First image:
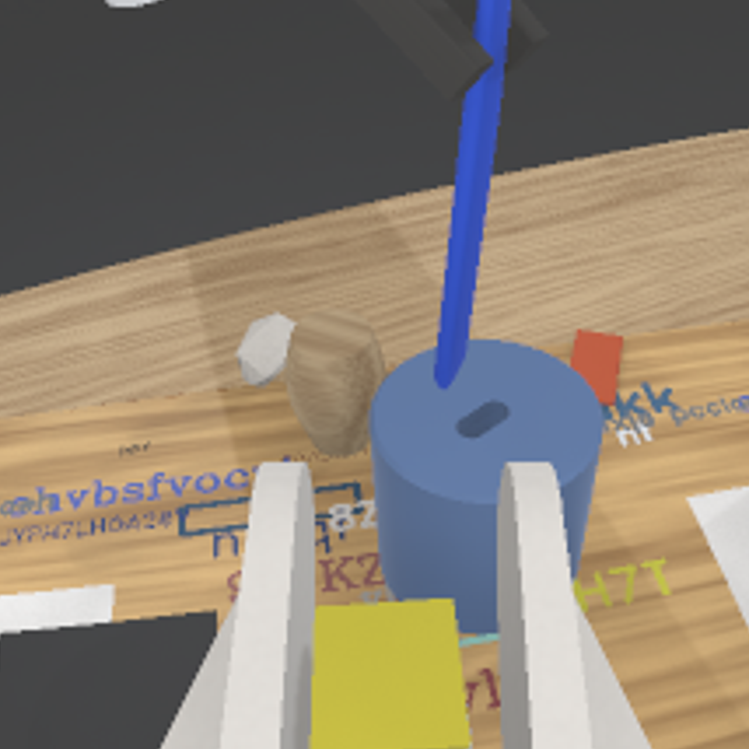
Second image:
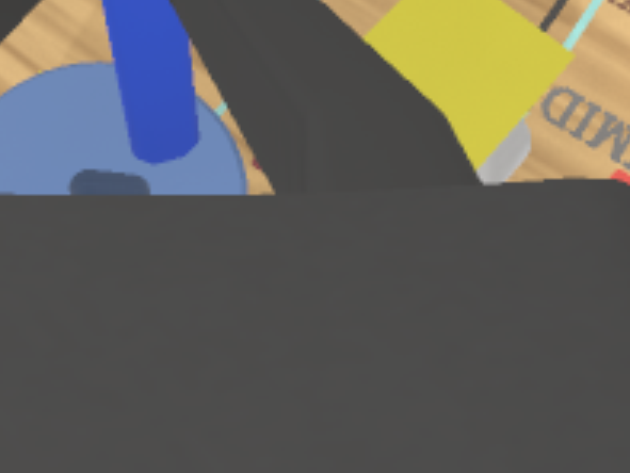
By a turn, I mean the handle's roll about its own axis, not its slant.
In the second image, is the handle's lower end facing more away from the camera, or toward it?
away
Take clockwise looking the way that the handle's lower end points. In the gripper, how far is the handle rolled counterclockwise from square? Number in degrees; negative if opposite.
16
